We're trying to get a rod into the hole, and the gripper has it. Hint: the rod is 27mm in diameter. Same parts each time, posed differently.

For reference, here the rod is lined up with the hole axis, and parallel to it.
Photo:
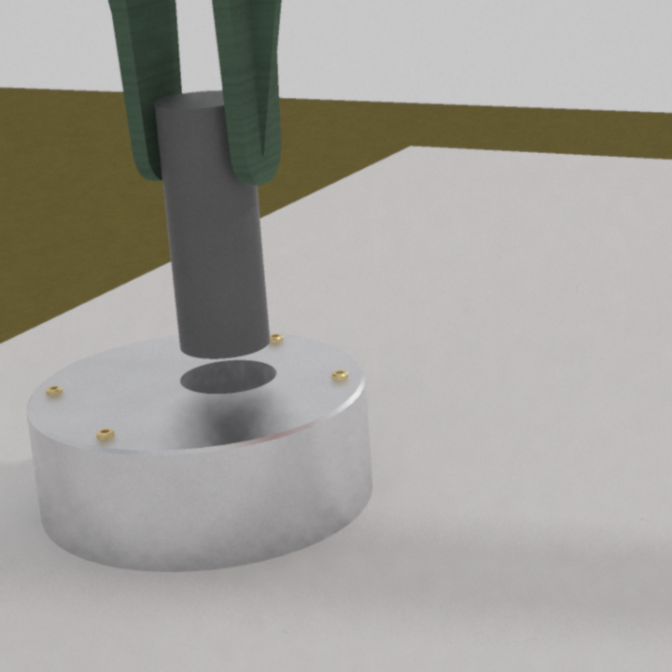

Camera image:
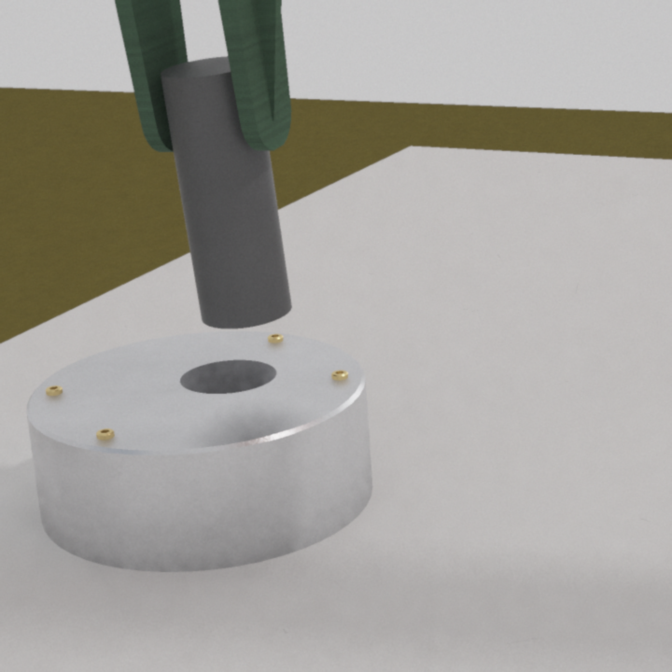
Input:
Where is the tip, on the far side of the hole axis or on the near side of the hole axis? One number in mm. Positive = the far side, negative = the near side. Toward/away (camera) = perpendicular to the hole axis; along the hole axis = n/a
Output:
-2.2
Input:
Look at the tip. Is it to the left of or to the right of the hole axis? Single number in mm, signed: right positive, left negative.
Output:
7.2
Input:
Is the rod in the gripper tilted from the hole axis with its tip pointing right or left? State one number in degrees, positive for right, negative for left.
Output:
3.6
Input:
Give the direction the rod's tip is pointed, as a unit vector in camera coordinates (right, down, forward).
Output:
[0.13, 0.93, 0.35]

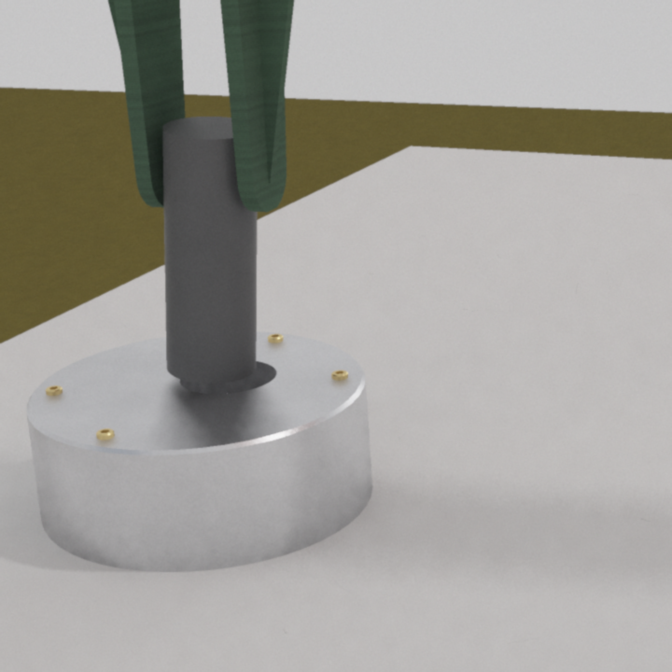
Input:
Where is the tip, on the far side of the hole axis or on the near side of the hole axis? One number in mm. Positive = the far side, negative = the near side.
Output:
3.0
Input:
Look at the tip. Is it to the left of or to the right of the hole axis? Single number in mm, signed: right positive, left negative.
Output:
-4.8
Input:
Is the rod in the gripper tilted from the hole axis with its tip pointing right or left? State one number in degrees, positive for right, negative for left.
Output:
-4.9
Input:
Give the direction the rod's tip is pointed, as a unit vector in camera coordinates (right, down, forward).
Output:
[-0.02, 0.93, 0.36]

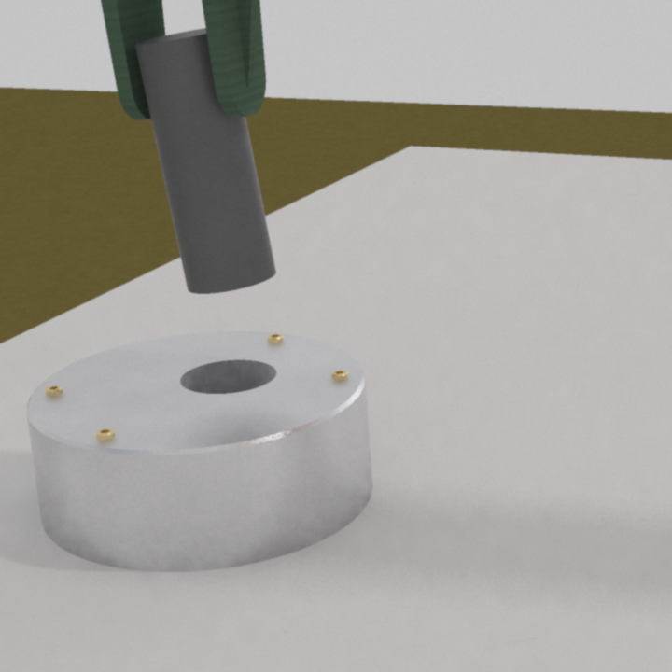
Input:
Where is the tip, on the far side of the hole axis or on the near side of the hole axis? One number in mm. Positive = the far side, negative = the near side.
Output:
6.4
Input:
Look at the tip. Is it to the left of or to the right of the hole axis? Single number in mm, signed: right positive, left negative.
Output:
3.7
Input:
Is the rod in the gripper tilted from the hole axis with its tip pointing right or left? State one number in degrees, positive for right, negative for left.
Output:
6.2
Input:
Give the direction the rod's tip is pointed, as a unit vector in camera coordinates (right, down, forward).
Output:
[0.18, 0.95, 0.26]

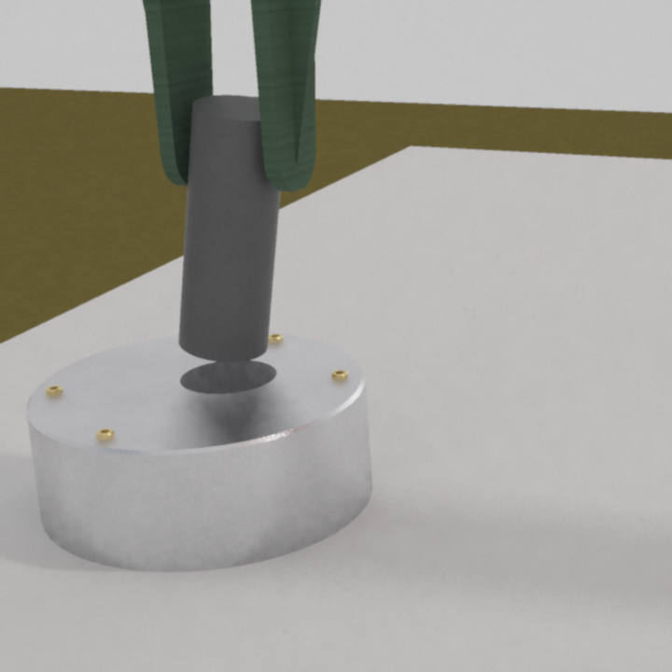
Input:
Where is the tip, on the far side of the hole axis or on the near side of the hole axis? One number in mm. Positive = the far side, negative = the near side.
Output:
6.3
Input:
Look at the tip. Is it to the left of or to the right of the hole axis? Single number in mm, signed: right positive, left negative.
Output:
-0.6
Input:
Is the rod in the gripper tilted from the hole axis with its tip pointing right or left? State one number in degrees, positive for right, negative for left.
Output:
-8.7
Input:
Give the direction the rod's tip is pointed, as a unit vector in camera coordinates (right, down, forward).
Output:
[-0.09, 0.92, 0.39]

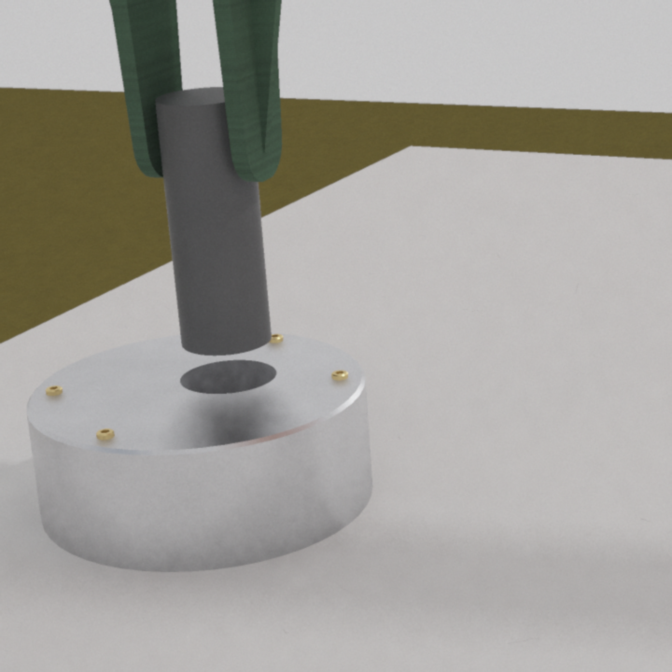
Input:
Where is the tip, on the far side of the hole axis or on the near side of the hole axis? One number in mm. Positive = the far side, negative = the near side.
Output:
0.2
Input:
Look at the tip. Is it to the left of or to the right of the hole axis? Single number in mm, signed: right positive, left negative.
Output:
0.5
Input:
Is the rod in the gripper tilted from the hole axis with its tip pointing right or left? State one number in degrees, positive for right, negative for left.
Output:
0.2
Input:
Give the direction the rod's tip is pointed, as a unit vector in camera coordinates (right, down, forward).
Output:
[0.07, 0.94, 0.33]
